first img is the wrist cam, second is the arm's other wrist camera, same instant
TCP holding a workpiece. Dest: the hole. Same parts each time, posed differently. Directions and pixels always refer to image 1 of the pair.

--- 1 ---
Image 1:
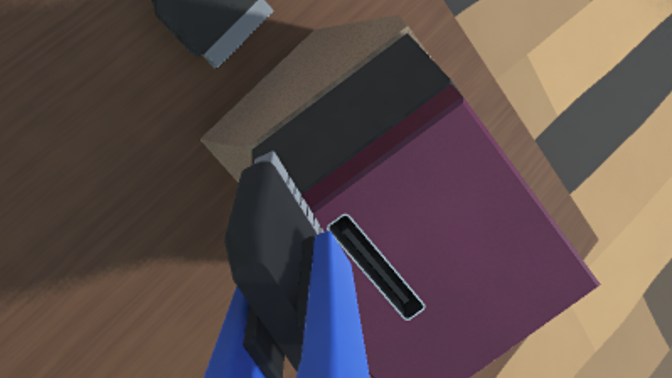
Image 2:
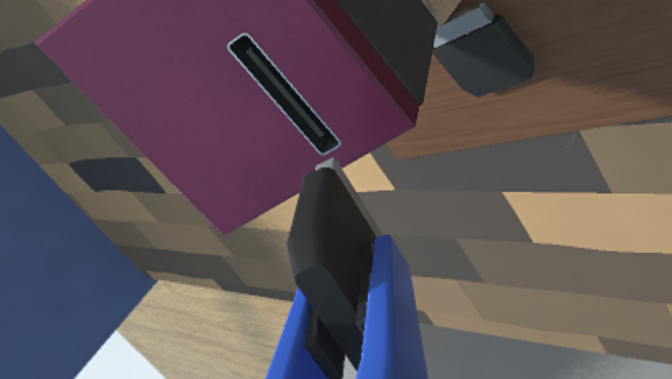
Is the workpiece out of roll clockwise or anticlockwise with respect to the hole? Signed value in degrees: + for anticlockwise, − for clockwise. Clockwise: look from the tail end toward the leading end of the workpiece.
-9
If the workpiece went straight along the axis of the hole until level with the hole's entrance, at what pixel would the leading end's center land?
(297,187)
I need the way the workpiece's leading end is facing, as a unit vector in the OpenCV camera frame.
[0.00, -0.35, 0.94]

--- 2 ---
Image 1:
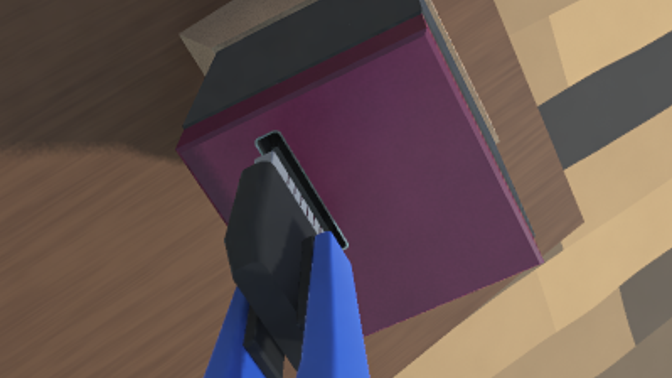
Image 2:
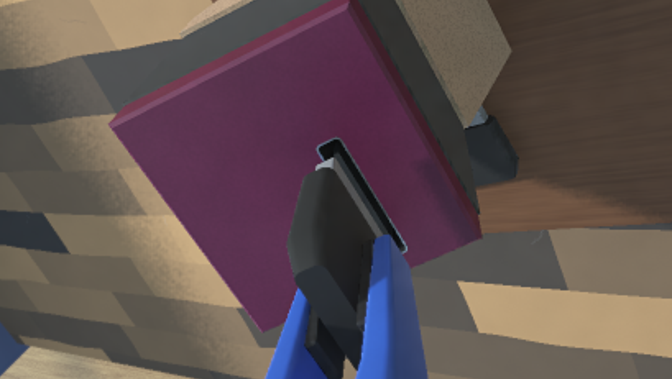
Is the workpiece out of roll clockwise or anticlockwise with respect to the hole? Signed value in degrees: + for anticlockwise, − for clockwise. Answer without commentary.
0
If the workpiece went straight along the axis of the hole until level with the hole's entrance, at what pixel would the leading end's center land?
(303,195)
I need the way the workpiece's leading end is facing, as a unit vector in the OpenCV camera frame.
[0.00, -0.35, 0.94]

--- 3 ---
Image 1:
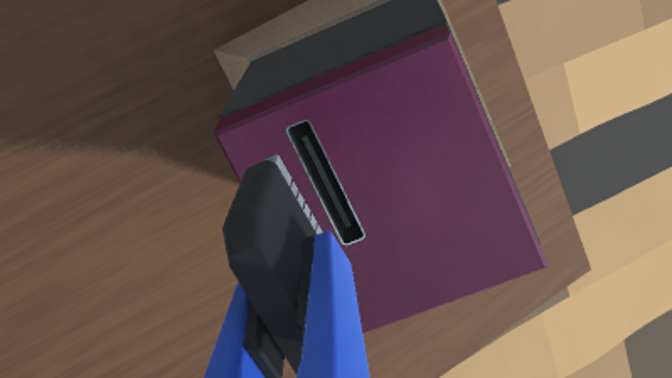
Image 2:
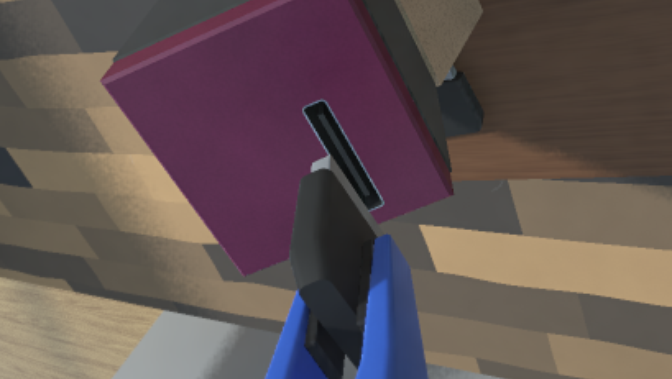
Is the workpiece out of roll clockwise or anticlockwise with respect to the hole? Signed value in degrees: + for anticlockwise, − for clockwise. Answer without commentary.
3
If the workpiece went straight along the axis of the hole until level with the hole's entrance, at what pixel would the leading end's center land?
(311,179)
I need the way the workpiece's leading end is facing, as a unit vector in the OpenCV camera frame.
[0.04, -0.27, 0.96]
